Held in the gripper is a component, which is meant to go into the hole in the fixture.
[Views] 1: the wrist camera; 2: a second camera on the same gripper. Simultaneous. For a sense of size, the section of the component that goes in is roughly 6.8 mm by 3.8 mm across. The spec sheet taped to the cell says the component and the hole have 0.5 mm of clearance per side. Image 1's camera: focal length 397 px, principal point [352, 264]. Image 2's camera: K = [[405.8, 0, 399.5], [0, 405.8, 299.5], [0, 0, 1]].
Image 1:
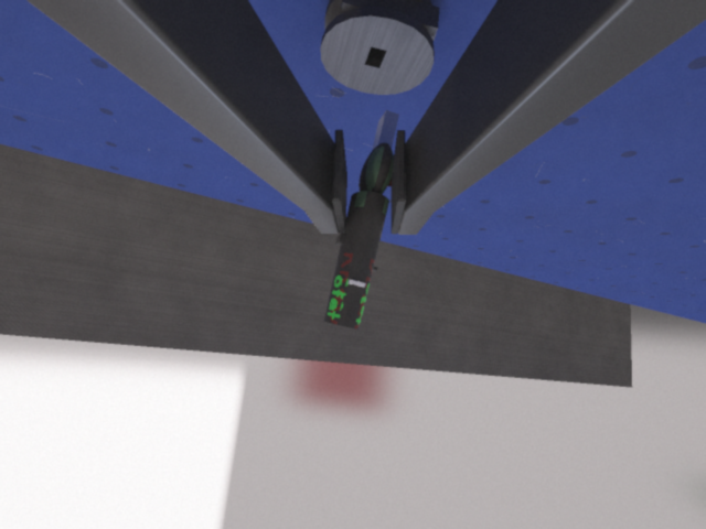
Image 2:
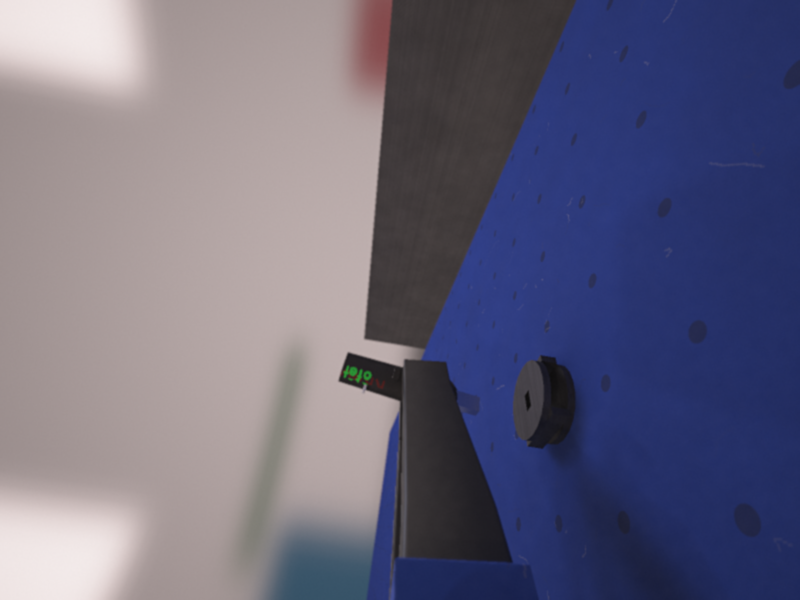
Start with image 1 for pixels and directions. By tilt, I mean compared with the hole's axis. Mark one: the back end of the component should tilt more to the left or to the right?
right

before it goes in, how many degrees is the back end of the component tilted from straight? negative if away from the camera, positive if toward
-4°

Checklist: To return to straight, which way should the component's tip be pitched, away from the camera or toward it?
The tip should be pitched 4° away from the camera.

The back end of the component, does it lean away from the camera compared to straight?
Yes

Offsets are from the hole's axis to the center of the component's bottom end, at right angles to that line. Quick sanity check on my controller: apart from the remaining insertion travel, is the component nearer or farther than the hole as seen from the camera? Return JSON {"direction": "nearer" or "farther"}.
{"direction": "nearer"}

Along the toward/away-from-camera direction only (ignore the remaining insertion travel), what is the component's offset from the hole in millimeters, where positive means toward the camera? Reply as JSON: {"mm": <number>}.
{"mm": 2.1}

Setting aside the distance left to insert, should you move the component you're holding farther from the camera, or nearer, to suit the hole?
Farther

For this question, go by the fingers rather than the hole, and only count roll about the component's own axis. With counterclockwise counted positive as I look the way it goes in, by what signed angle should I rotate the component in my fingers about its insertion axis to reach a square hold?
15°

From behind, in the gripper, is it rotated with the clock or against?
with

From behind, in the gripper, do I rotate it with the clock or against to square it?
against

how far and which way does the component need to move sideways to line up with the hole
5.6 mm left
